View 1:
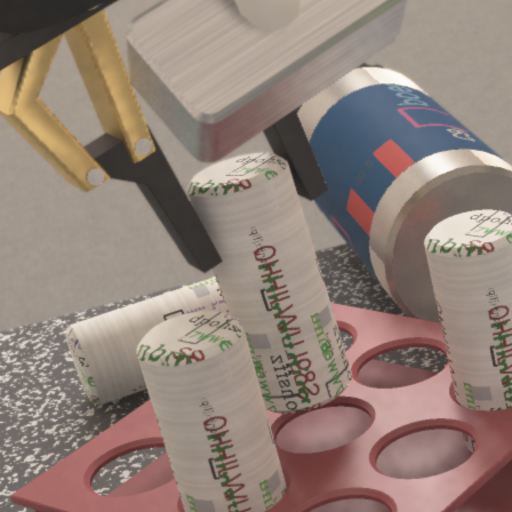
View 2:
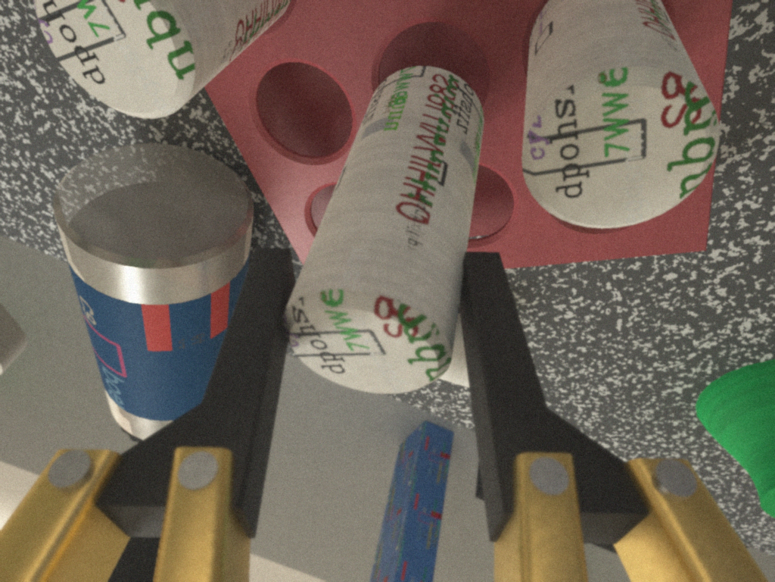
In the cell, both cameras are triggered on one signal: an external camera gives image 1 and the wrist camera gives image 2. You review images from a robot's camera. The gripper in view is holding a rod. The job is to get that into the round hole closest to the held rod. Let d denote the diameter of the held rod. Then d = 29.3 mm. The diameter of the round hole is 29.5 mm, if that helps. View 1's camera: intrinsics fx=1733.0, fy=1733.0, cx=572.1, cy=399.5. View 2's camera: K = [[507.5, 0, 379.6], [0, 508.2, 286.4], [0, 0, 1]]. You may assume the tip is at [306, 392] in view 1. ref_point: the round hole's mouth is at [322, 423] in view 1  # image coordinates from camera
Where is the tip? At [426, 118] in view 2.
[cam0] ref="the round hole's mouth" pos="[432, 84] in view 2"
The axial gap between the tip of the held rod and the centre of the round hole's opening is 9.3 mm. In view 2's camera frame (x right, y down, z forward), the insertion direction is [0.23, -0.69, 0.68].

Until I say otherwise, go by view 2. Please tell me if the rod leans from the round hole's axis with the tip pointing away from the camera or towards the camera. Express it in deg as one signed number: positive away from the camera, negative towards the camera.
-5
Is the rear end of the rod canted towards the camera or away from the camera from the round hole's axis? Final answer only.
away
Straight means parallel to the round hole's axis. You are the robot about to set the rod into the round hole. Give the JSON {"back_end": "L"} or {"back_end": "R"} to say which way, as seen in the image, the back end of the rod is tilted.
{"back_end": "R"}
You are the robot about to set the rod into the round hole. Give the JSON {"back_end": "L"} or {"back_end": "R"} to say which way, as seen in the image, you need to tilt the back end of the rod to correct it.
{"back_end": "L"}
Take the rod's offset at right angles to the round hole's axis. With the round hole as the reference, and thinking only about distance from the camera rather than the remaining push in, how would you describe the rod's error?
Further from the camera than the target
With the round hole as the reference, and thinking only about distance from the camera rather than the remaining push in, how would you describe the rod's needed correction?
Closer to the camera
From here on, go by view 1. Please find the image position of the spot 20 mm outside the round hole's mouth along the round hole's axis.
[307, 366]
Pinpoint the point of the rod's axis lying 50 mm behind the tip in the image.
[257, 240]
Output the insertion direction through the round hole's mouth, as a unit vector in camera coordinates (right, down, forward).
[0.14, 0.86, 0.49]
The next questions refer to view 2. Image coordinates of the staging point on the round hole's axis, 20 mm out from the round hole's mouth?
[418, 120]
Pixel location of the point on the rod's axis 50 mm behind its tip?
[388, 260]
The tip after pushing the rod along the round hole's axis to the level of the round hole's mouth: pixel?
[431, 102]
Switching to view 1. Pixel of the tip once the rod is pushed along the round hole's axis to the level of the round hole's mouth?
[313, 419]
